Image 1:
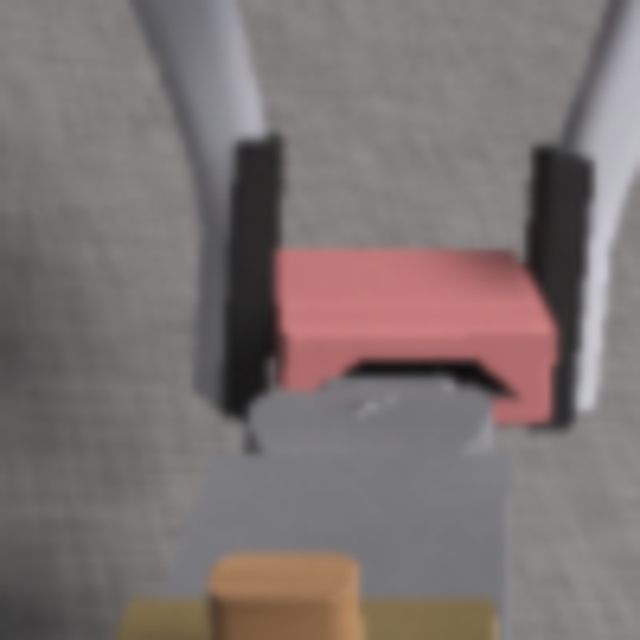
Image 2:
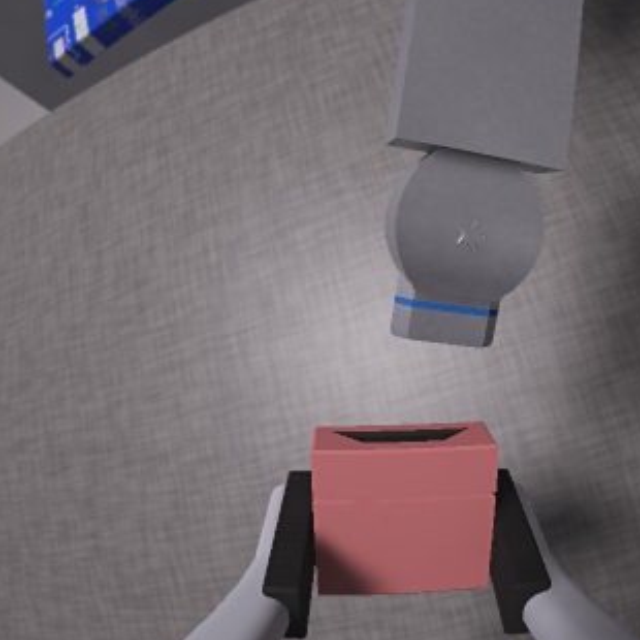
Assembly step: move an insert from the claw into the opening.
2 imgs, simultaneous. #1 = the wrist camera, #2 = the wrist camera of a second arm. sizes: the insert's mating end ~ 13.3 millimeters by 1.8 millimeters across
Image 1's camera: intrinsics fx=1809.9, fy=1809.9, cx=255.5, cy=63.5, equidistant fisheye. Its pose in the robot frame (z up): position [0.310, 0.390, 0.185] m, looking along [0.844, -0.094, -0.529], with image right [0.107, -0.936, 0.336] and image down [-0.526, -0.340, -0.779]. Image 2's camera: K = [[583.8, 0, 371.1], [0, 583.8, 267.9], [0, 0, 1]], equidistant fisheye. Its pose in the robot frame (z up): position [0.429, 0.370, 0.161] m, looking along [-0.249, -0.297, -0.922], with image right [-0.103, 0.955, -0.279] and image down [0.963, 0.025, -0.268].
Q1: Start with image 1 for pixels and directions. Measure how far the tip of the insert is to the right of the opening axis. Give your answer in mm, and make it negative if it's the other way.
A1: -3

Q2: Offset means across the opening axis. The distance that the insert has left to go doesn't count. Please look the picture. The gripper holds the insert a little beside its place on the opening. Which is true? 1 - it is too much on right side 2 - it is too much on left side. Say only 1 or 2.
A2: 2

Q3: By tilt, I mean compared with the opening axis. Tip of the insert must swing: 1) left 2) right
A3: 1

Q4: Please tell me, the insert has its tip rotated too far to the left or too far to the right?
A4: Too far to the right.

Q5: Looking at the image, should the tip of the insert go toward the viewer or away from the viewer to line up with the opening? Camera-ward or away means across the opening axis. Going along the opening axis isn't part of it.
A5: away

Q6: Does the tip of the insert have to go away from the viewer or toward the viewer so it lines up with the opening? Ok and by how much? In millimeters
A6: away, 6 mm

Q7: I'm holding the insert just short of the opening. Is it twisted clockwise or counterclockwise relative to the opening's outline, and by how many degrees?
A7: Counterclockwise, 4 degrees.
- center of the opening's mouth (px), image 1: [418, 379]
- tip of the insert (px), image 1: [385, 386]
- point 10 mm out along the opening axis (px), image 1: [430, 423]
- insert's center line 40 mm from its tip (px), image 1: [340, 632]
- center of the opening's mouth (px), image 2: [402, 436]
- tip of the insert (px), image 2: [443, 342]
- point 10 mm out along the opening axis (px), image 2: [403, 365]
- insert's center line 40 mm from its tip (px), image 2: [491, 22]
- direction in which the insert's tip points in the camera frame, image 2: [-0.15, 0.98, 0.09]
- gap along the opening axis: 14 mm
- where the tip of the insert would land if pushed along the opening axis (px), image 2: [440, 449]
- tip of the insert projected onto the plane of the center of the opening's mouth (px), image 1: [371, 326]

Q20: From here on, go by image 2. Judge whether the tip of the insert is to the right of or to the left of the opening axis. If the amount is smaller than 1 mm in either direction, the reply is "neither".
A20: right

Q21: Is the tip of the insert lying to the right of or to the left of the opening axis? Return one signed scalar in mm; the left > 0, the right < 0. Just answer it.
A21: -5
